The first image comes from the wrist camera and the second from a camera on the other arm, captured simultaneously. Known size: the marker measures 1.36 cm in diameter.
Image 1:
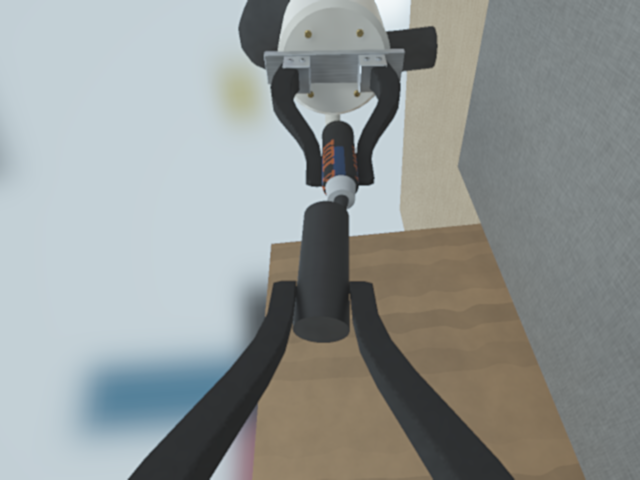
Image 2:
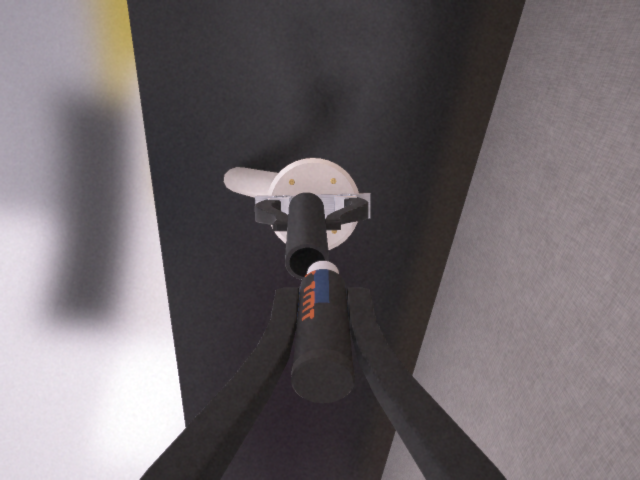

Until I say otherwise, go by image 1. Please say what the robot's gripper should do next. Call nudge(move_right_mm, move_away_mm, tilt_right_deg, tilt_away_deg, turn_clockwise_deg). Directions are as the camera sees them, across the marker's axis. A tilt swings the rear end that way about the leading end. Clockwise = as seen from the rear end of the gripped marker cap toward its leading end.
nudge(6.5, 2.3, 3, -3, 0)
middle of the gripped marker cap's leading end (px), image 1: (326, 216)
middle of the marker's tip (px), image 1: (341, 209)
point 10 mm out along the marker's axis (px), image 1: (342, 226)
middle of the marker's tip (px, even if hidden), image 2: (323, 266)
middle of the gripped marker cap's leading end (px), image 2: (307, 262)
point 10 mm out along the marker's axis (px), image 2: (323, 254)
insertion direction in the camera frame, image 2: [0.00, 0.47, -0.88]
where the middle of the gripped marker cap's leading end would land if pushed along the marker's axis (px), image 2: (306, 270)
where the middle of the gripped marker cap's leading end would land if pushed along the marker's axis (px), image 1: (326, 206)
